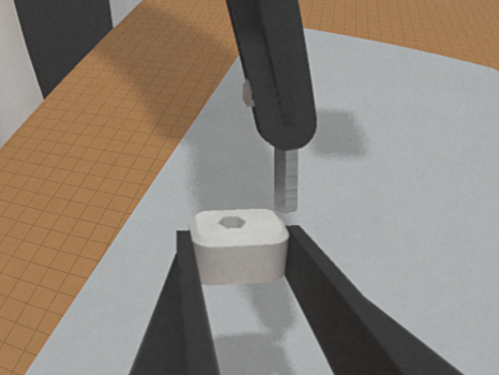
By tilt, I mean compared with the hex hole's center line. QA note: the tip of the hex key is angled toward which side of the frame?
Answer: Right
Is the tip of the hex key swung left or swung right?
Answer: It's swung right.
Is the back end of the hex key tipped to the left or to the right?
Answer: left
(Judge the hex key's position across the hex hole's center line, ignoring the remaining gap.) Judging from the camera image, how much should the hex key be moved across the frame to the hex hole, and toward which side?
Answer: 17.0 mm toward the left
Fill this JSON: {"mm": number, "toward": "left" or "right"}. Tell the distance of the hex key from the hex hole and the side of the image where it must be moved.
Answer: {"mm": 17.0, "toward": "left"}
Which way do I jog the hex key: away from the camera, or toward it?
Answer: toward
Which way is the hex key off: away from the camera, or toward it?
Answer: away
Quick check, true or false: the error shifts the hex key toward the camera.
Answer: False
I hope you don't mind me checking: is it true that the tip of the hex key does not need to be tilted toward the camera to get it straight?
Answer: Yes
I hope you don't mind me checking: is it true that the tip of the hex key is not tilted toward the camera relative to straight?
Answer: No
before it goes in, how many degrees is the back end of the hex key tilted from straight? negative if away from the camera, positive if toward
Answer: -11°
